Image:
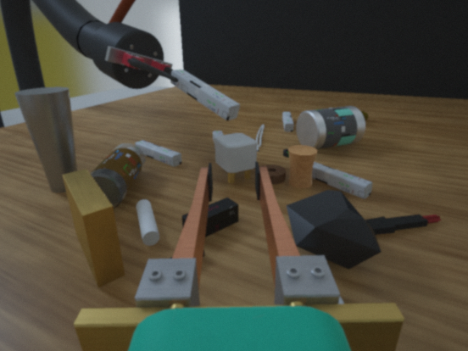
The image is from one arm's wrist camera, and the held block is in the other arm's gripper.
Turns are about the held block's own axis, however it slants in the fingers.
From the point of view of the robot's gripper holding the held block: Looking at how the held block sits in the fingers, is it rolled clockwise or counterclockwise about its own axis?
Clockwise
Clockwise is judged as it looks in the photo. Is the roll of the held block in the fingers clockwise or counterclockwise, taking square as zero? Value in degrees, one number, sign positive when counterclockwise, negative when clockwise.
16
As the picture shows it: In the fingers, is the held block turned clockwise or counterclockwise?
Counterclockwise
